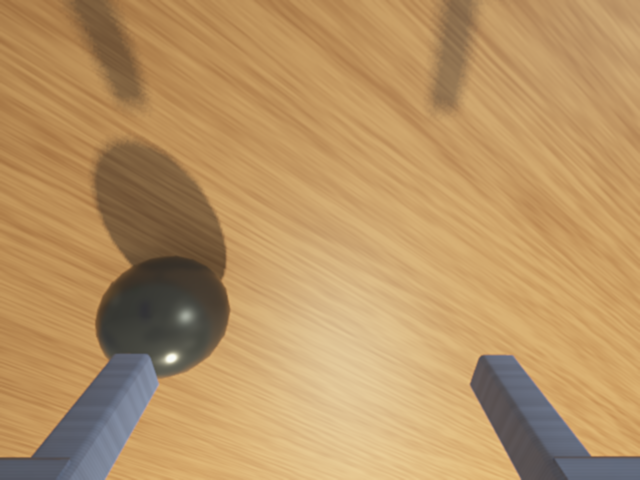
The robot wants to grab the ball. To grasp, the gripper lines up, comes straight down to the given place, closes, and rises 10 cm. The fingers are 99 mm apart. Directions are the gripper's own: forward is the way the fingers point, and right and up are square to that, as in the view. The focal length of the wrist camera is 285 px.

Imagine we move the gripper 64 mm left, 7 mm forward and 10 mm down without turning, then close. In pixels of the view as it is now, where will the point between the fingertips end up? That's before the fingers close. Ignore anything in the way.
(128, 374)

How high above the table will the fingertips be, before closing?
58 mm

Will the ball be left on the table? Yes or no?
Yes
